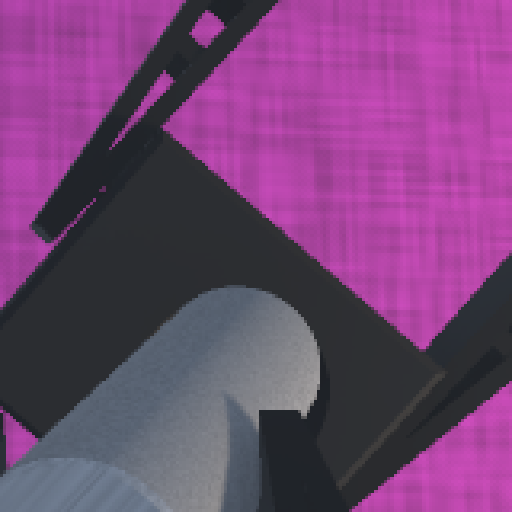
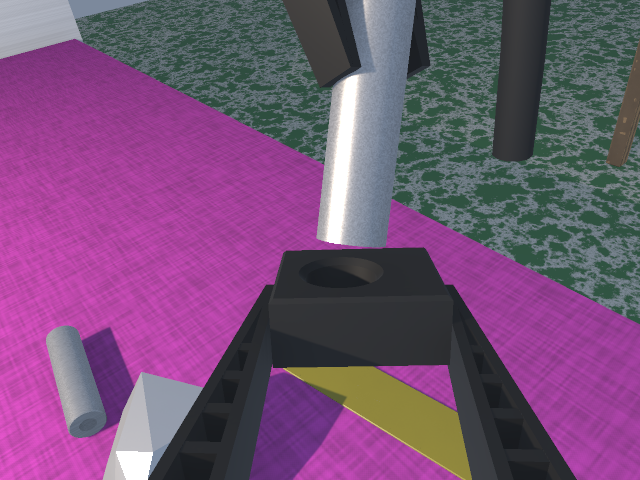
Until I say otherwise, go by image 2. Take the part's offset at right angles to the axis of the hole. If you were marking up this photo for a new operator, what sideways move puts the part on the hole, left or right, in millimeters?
Left, 3 mm
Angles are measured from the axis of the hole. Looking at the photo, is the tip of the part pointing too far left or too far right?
It's pointing too far left.
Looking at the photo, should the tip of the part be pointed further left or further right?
It should be pointed further right.
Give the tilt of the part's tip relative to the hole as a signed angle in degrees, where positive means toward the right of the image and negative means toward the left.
-7.7°
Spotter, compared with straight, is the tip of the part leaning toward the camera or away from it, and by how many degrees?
Toward the camera, 11.9°
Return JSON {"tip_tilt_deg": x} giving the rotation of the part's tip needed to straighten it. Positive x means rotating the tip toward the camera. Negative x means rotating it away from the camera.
{"tip_tilt_deg": -11.9}
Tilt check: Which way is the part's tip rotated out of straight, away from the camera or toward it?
The tip is rotated 11.9° toward the camera.
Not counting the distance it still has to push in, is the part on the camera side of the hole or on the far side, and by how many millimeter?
On the camera side, 4 mm.
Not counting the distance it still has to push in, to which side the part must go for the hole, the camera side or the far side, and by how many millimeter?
To the far side, 4 mm.
